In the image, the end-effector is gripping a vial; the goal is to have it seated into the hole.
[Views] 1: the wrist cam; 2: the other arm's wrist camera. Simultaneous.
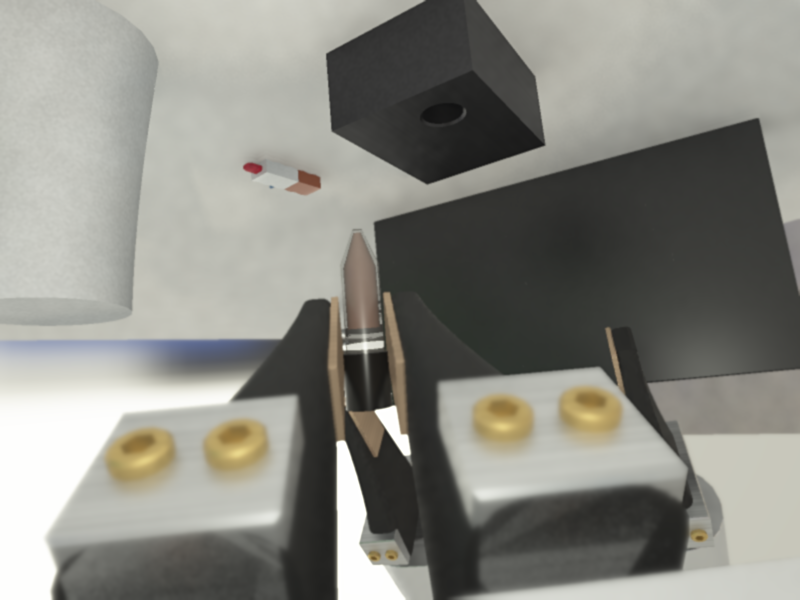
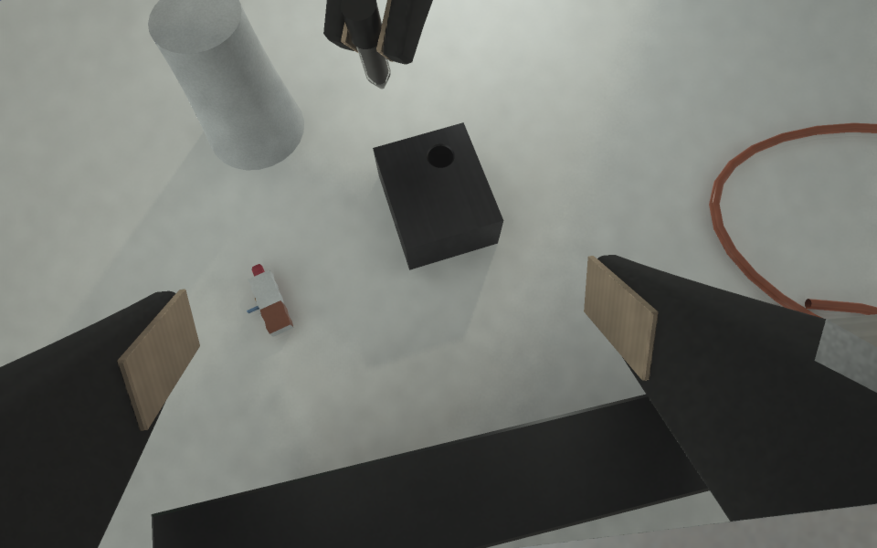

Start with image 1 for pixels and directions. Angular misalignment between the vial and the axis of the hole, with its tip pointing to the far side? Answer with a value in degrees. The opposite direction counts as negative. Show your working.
If it were straight, the vial would be seen about 72° from end-on
It's seen about 80° from end-on
Its tail end leans 80 - 72 = 8° to the far side, so its tip points to the near side
Answer: -8
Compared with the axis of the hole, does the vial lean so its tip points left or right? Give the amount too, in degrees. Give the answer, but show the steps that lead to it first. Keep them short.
Tip at [356, 229]
30 mm back along its center line: [366, 365]
If it were straight, that would be at [367, 364]
The difference has a component of 2.9 px left
At about 4.63 px/mm, that's 2.9 / 4.63 = 0.6 mm
Its tail end leans asin(0.6 / 30) = 1° that way, so its tip points right
Answer: Right, 1°
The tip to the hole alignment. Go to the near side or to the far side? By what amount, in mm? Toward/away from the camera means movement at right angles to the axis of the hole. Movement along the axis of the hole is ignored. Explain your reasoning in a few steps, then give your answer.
Image 1: tip at [356, 229], hole at [442, 115]
Image 2: tip at [382, 86], hole at [440, 155]
Let g be the gap along the axis, d the offset away from image 1's camera, and s the offset to the right in image 1
s ≈ -22.3 mm
In image 1 it looks 21.2 mm out along the axis: 0.88 g + 0.48 d + 0.04 s = 21.2
In image 2 it looks 24.0 mm out along the axis: 0.55 g - 0.81 d - 0.19 s = 24.0
Solving: g = 28.0 mm, d = -5.4 mm
Answer: Far side, 5.4 mm
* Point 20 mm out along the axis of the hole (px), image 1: [451, 194]
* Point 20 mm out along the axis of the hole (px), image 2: [440, 124]
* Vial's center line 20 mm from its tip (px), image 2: [371, 49]
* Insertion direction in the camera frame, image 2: [0.02, 0.34, 0.94]
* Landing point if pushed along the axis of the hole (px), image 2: [389, 134]
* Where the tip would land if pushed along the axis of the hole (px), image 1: [347, 113]
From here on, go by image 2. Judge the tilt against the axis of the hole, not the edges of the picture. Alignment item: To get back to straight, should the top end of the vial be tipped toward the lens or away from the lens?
The top end should be tipped 7° away from the lens.
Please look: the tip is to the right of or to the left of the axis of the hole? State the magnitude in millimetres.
Left, 19.6 mm
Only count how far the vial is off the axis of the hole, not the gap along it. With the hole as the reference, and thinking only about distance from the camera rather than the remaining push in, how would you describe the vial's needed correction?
Closer to the camera
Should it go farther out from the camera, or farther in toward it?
Farther in toward the camera, 11.9 mm.
